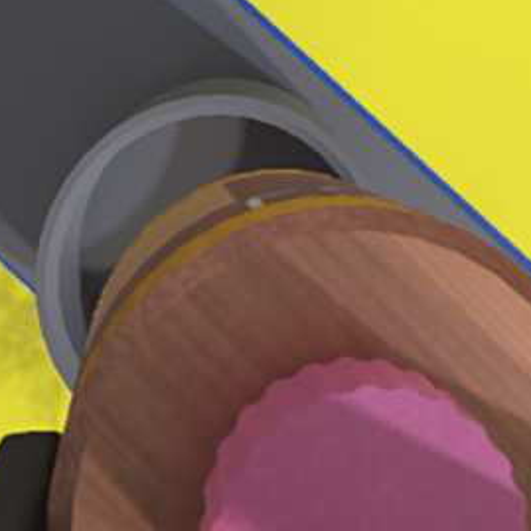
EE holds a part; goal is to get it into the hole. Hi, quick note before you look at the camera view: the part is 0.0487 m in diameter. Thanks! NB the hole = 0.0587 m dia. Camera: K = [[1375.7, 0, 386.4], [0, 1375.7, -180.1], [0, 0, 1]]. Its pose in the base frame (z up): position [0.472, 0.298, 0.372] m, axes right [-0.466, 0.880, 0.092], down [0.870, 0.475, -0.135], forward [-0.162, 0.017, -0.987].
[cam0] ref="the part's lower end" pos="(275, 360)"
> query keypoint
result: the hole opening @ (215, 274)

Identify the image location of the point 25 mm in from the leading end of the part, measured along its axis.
(294, 400)
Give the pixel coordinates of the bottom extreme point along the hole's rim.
(212, 438)
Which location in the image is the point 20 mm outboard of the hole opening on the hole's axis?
(211, 296)
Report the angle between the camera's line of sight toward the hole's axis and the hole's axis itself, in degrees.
10.5
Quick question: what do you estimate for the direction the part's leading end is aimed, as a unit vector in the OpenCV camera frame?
[-0.17, 0.20, 0.97]
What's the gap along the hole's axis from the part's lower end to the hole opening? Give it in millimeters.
Unclear from nearly end-on: roughly 72 to 100 mm. A side view would settle it.
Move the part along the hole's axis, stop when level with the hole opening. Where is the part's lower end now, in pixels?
(270, 251)
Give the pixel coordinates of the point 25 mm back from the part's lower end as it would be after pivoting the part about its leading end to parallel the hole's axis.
(277, 416)
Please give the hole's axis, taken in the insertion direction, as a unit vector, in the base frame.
[0.00, 0.00, -1.00]
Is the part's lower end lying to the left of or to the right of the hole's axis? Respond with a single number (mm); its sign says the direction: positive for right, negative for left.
10.3
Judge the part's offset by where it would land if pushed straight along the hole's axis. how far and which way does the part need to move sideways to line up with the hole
10.3 mm left
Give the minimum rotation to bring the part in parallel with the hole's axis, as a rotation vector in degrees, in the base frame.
[2, 5, 0]
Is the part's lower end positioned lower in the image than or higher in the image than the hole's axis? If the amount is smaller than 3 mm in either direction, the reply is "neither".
Higher
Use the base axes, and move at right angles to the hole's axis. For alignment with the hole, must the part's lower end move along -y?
Yes
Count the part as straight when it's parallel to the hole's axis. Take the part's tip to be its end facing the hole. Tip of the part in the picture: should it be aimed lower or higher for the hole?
higher
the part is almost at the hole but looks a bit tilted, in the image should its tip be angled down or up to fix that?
its tip should be angled up.
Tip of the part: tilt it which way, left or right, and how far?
4.4° to the right
